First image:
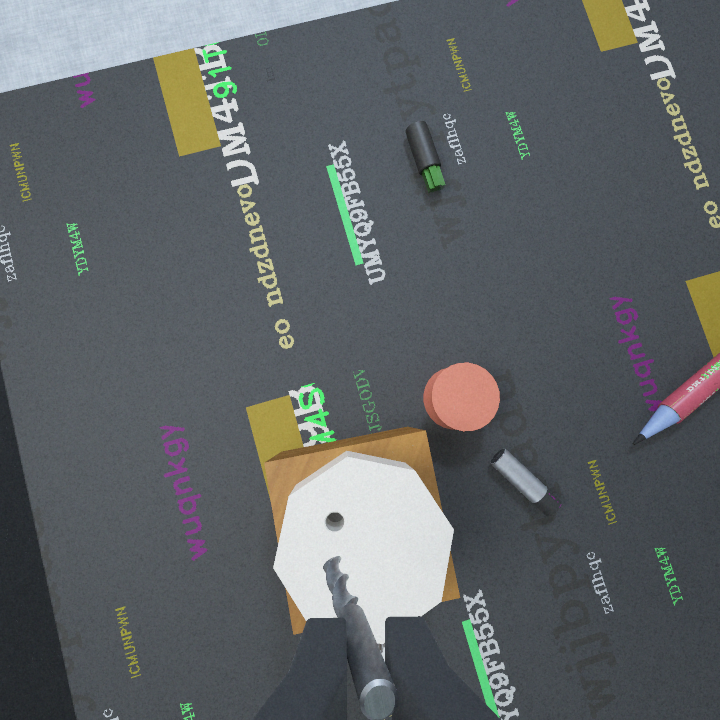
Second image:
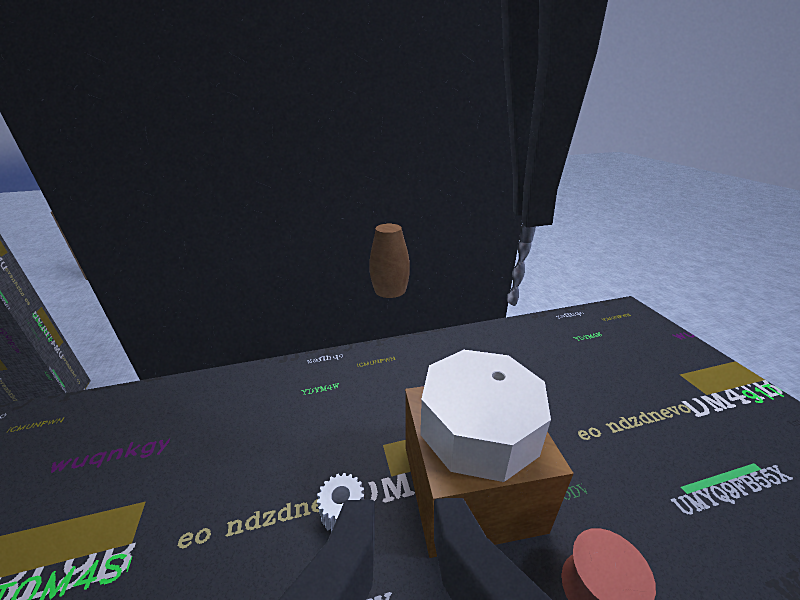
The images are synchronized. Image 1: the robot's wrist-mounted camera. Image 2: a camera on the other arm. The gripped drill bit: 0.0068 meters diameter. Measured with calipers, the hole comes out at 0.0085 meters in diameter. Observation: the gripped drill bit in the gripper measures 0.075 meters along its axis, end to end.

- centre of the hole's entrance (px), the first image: (334, 522)
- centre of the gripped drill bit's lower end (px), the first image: (332, 562)
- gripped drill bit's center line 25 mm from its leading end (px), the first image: (342, 591)
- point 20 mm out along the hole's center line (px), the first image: (334, 533)
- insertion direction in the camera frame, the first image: [-0.04, 0.11, 0.99]
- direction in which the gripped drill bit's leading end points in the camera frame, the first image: [-0.17, 0.11, 0.98]
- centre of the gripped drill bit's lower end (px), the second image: (511, 302)
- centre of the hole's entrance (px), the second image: (498, 375)
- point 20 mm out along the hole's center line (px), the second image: (502, 352)
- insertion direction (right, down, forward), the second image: [0.01, 0.85, 0.52]
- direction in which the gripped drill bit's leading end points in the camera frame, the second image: [0.02, 0.78, 0.63]
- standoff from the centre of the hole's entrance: 57.4 mm
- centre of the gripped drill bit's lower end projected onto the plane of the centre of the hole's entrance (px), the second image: (498, 375)
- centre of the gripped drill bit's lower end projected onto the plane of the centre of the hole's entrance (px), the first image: (334, 522)
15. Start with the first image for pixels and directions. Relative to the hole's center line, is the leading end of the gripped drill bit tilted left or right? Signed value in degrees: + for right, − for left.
-7.4
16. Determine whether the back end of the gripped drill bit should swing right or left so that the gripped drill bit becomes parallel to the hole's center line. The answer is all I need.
left
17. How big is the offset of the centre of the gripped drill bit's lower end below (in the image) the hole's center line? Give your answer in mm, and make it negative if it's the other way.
0.0
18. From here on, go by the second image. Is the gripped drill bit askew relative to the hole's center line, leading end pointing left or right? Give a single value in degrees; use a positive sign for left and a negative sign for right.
2.2
